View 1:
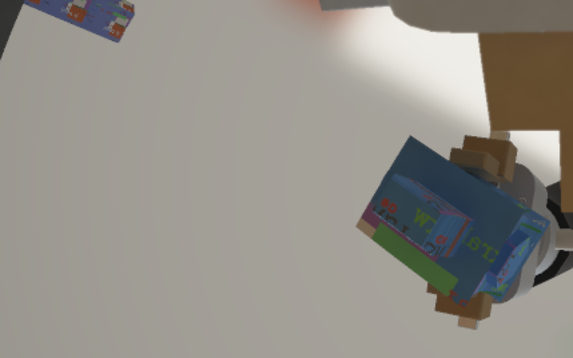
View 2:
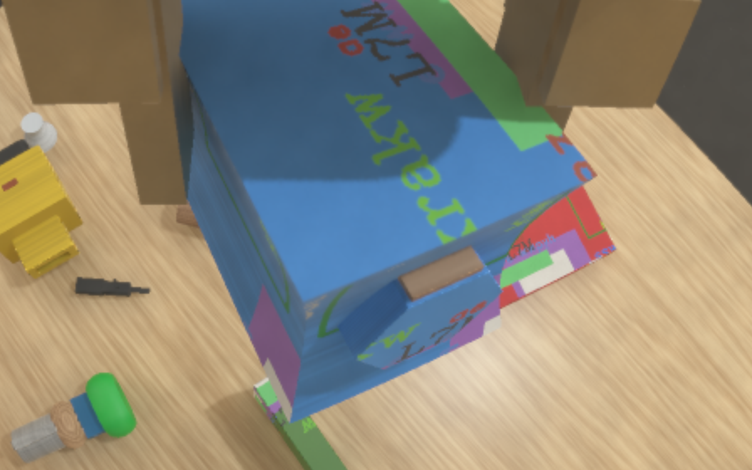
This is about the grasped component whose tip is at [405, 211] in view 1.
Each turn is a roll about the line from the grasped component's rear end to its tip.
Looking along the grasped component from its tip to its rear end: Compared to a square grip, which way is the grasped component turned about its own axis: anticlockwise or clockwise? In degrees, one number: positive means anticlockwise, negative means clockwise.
-23

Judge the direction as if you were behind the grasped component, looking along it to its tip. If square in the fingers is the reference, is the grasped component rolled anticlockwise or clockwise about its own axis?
Anticlockwise

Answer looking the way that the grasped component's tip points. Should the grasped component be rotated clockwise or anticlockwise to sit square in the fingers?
Clockwise

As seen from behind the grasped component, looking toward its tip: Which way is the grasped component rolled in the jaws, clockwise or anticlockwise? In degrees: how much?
23° anticlockwise
